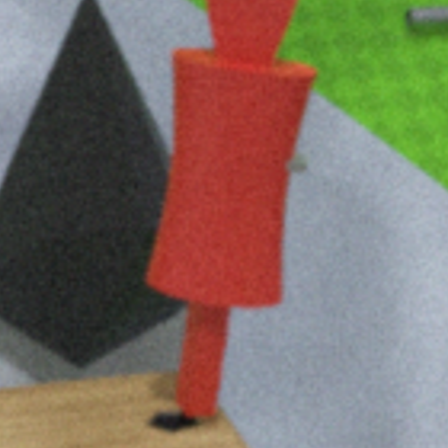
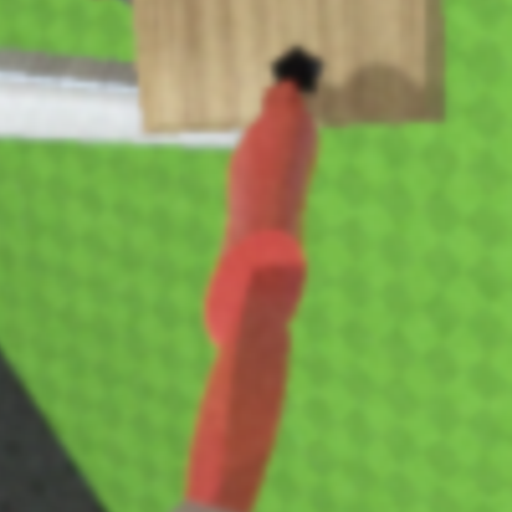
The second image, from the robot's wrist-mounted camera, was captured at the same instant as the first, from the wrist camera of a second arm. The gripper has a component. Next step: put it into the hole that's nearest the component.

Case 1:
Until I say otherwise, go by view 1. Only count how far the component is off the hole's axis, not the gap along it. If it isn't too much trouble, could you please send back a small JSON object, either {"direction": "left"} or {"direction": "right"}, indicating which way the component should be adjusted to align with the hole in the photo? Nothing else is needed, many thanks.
{"direction": "left"}
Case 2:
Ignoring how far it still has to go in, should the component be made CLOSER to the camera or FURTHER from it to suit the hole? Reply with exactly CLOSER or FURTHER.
FURTHER
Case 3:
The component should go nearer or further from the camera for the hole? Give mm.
Further, 1.1 mm.
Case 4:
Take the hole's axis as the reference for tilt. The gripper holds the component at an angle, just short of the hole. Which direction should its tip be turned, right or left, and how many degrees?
Right, 7 degrees
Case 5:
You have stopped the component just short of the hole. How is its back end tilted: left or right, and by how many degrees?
Right, 7°
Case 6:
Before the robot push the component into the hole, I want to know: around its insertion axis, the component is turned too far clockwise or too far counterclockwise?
Too far clockwise
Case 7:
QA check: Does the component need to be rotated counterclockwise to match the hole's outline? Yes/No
Yes
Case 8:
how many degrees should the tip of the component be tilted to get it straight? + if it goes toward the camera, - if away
+4°
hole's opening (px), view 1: (173, 421)
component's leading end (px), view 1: (197, 407)
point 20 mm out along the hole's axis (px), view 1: (172, 226)
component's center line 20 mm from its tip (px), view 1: (224, 215)
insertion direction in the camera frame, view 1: [0.04, 0.94, 0.34]
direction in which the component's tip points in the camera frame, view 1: [-0.07, 0.90, 0.42]
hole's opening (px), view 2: (297, 72)
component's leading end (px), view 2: (282, 99)
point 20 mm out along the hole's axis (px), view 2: (307, 152)
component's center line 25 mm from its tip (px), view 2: (263, 233)
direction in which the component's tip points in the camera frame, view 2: [0.08, -0.53, 0.84]
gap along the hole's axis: 2.0 mm
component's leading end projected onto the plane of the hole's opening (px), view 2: (281, 92)
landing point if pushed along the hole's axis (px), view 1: (197, 425)
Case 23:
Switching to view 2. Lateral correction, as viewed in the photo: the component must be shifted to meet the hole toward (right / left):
Right
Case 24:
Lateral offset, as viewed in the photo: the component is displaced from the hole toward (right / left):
Left
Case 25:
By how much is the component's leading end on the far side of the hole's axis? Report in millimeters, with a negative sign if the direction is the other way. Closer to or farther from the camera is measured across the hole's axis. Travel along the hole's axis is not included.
+1.9
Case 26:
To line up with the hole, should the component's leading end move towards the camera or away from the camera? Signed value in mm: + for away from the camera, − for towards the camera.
-1.9
